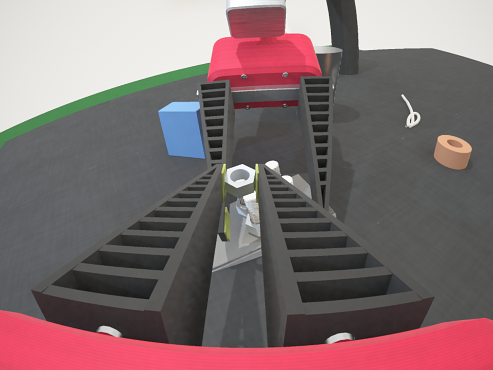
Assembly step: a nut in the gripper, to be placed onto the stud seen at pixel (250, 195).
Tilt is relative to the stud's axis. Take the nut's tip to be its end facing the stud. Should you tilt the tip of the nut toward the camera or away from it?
toward
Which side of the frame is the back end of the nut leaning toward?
Right
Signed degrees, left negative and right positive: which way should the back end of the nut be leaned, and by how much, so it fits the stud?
-7.0°
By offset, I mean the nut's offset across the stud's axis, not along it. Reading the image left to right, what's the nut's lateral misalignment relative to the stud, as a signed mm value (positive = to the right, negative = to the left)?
-4 mm
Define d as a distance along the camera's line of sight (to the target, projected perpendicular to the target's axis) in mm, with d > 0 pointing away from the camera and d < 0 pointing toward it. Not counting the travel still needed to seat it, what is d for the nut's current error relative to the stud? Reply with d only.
-9
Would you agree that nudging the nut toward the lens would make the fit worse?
Yes
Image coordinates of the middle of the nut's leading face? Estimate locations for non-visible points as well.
(241, 186)
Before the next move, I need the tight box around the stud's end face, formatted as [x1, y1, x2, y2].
[243, 190, 258, 200]
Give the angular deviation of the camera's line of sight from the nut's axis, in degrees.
44.3
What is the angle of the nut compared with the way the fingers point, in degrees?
64.4
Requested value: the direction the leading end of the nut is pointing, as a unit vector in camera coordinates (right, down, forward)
[0.09, 0.69, 0.71]
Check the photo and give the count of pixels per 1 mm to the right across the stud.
1.6
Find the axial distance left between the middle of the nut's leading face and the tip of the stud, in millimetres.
15
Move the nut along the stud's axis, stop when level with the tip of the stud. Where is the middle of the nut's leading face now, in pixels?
(247, 205)
